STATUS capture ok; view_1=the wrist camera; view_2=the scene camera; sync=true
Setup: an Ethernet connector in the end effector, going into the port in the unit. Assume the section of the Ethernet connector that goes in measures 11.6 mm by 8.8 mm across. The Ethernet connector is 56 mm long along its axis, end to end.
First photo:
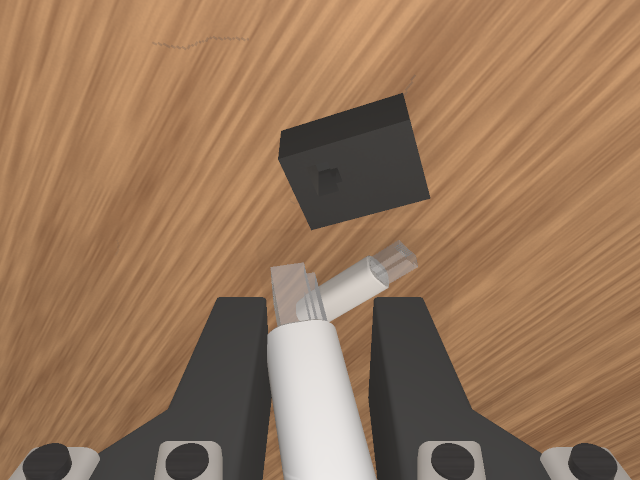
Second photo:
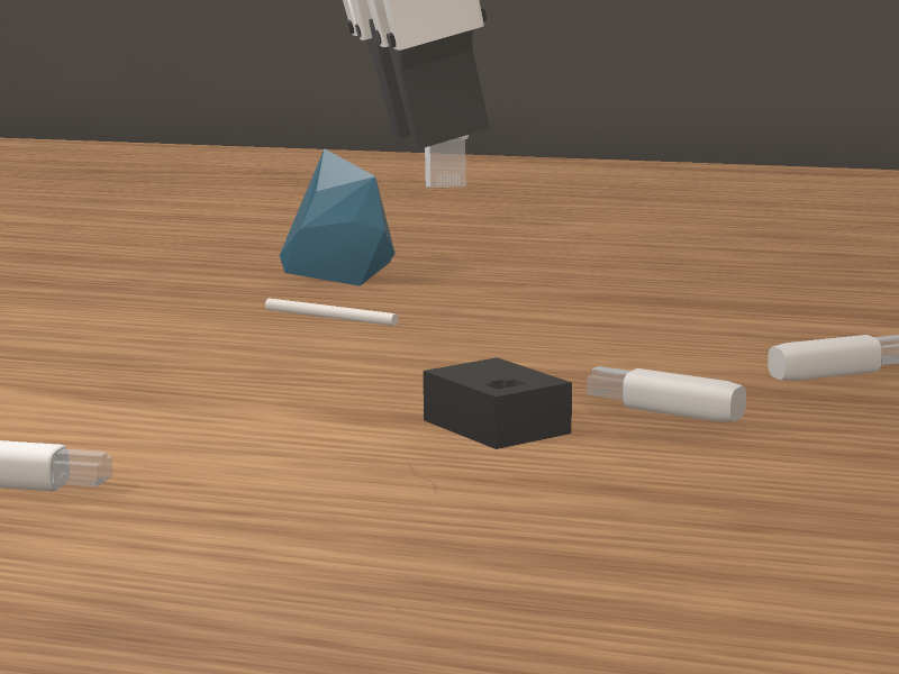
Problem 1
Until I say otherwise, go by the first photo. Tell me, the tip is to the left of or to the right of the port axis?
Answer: Left

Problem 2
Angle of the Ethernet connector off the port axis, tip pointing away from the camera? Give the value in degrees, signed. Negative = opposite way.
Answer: -1.8

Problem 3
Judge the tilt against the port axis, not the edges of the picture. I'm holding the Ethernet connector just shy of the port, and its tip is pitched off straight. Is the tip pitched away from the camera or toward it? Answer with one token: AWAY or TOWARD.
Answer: TOWARD

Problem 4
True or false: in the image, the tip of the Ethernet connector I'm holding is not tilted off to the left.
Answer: False

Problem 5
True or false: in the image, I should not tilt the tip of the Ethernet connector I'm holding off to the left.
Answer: True

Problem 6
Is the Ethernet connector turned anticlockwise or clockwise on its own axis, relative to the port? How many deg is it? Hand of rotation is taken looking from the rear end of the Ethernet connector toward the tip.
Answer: 19.1 degrees clockwise

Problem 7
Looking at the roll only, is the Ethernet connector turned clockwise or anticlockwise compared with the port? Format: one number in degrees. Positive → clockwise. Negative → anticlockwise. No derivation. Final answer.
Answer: 19.1

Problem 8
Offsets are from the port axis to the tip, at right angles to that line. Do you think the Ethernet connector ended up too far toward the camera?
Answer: Yes

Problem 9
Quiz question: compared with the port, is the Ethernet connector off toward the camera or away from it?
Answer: Toward it

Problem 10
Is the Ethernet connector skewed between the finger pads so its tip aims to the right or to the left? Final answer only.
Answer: Left
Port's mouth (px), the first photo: (322, 179)
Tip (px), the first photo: (288, 283)
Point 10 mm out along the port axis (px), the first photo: (323, 197)
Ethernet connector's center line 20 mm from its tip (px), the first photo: (305, 366)
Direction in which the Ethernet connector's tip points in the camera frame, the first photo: [-0.19, -0.67, 0.71]
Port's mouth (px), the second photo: (505, 384)
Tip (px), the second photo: (445, 186)
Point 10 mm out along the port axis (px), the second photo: (505, 355)
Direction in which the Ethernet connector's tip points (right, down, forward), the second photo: [0.02, 1.00, 0.03]
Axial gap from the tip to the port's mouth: 68.7 mm
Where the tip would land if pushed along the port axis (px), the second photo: (448, 394)
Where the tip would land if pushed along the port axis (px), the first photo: (298, 118)
